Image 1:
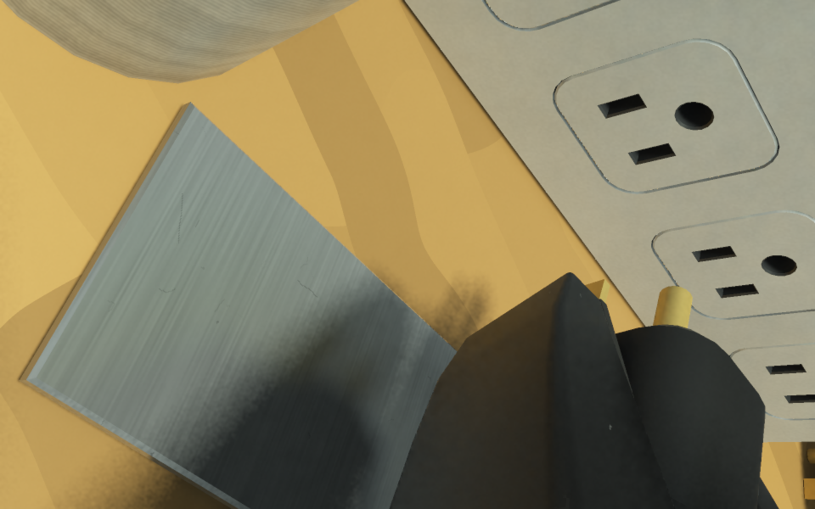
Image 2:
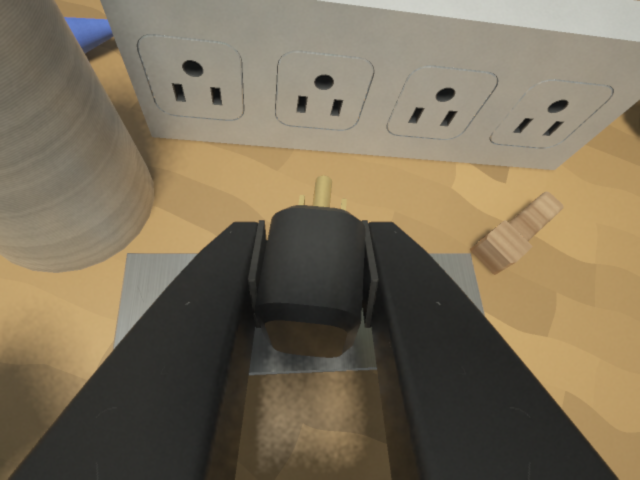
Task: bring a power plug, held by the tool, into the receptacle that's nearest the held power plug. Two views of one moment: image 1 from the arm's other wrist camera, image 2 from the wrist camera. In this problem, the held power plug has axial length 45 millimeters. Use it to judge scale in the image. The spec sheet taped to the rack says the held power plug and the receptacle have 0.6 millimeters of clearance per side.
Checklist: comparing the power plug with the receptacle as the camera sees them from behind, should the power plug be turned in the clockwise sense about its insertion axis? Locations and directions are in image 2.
Yes
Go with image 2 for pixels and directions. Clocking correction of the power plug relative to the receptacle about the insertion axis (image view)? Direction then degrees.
CW 7 deg
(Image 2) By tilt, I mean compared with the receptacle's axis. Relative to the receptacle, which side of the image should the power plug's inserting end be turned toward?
Left
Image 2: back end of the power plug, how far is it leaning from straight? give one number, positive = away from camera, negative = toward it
-5°
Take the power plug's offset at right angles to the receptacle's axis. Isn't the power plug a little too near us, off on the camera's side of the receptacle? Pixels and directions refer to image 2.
Yes
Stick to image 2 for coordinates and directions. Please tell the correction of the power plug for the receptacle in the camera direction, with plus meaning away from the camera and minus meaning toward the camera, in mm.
+3.8 mm
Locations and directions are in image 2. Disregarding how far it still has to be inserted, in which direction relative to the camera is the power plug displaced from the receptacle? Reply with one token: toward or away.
toward
